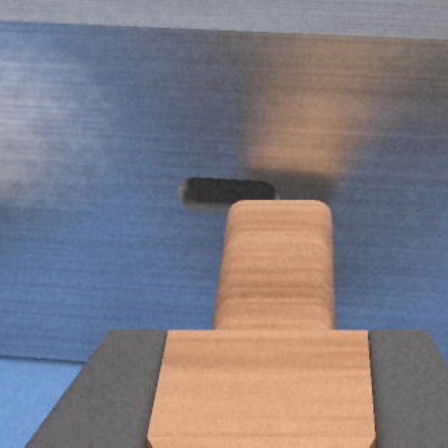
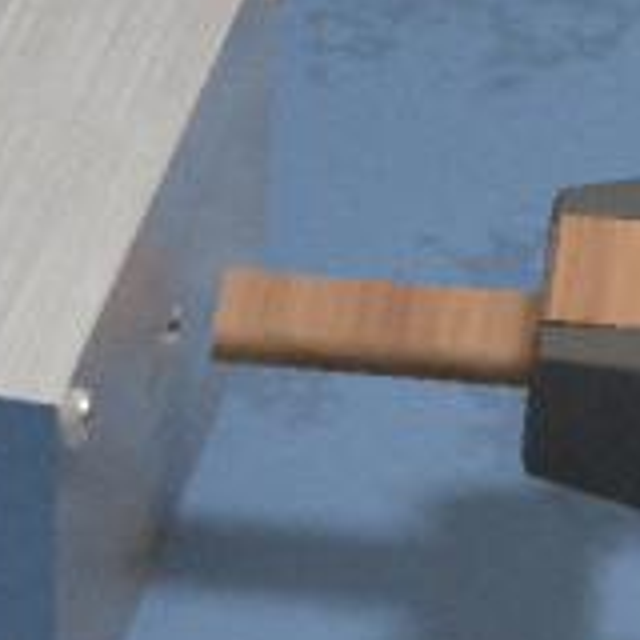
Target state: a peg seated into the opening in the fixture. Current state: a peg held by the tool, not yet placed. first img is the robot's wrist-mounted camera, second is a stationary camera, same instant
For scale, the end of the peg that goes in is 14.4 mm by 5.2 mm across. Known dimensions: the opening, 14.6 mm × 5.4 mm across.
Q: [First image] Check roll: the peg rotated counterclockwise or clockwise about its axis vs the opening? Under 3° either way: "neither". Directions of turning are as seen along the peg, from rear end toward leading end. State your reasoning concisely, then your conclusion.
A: Across its leading end, its midline runs from (228, 216) to (331, 216)
Matched to the opening, that would run from (228, 216) to (331, 216)
So it's rolled about 0°
=> neither
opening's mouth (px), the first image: (228, 195)
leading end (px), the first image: (279, 216)
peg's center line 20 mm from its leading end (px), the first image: (274, 310)
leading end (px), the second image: (219, 314)
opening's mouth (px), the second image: (165, 348)
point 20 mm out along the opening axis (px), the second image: (341, 374)
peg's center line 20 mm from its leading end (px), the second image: (398, 329)
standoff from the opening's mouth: 4.3 mm
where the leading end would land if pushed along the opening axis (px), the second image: (182, 309)
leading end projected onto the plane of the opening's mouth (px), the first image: (283, 199)
